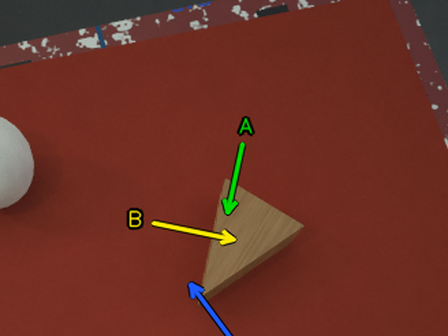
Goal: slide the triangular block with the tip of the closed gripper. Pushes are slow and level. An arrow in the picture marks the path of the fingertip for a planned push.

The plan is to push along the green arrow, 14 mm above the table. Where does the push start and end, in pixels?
From (242, 144) to (227, 212)

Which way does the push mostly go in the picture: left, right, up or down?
down

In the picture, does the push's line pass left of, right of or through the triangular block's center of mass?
Left of it

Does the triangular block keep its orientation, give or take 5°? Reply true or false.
false
